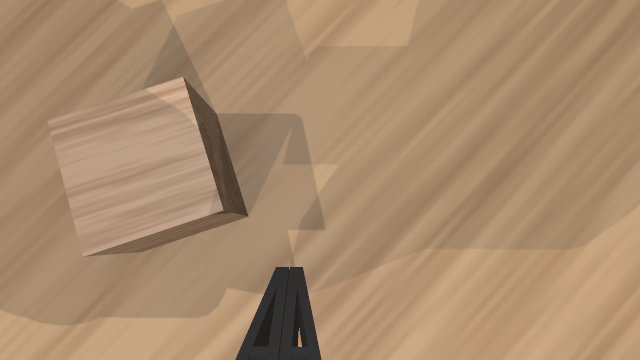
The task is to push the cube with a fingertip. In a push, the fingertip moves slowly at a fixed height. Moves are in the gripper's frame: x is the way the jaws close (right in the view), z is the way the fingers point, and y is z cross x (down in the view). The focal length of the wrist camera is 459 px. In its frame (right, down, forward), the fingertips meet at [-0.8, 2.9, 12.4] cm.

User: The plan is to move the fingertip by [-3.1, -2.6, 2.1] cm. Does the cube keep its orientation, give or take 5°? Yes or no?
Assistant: No
